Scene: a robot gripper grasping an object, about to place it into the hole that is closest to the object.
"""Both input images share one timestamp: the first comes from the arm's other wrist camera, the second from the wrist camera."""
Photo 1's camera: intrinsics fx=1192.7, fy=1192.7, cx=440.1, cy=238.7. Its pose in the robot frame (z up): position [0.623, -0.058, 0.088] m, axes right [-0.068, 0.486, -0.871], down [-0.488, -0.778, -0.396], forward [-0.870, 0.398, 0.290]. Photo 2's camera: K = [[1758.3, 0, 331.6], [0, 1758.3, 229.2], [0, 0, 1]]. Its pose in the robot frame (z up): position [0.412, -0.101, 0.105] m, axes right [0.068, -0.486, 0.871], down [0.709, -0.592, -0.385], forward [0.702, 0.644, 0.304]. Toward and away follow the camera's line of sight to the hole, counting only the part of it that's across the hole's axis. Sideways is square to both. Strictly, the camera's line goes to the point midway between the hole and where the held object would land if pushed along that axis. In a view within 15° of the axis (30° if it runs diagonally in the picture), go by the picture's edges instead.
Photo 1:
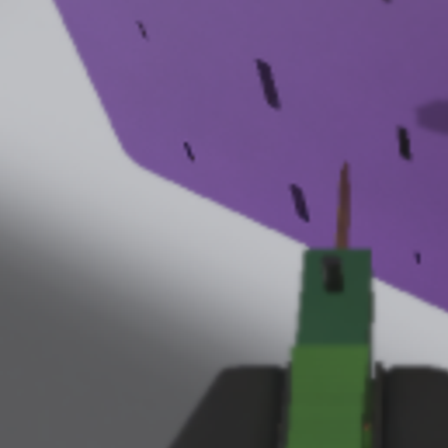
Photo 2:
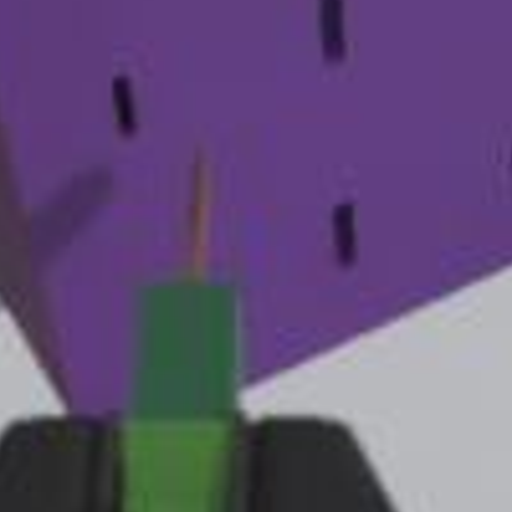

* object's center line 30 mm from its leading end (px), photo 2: (183, 493)

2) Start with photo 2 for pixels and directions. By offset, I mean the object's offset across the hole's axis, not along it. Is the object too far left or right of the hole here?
right

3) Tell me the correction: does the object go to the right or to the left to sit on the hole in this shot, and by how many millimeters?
To the left, 2.4 millimeters

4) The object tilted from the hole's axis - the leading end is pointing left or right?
right
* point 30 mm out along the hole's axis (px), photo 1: (265, 343)
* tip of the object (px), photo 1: (346, 171)

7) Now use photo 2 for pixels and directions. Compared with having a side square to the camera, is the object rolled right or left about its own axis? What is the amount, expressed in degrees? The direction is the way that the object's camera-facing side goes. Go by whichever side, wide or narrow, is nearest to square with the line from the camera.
left, 5°
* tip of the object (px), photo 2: (202, 163)

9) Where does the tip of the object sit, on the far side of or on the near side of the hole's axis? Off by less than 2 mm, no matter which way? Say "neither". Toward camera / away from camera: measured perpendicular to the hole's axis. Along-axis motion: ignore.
far side
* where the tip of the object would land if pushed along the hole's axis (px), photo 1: (380, 124)
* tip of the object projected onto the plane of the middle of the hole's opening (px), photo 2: (162, 109)
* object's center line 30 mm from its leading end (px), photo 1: (332, 397)
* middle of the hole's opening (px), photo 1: (404, 143)
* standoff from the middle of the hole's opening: 7.6 mm
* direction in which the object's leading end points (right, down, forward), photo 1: [0.00, -0.80, 0.61]
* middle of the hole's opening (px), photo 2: (124, 107)

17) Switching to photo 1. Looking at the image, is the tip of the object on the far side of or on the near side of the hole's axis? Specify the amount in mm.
near side, 0.4 mm
